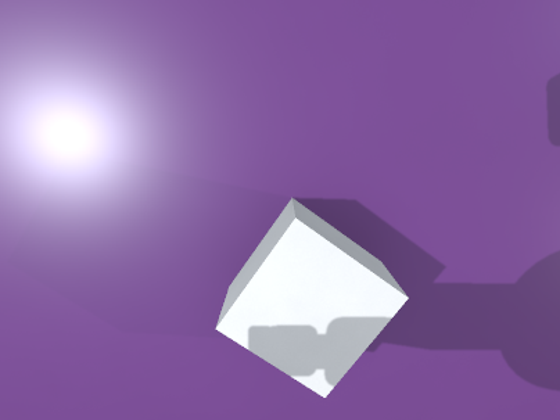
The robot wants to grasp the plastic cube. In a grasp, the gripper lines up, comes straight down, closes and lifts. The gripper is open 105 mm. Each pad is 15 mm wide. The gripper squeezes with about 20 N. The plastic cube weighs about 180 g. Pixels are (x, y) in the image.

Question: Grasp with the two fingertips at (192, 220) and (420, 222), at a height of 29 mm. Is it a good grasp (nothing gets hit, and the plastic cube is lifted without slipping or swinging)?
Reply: No.
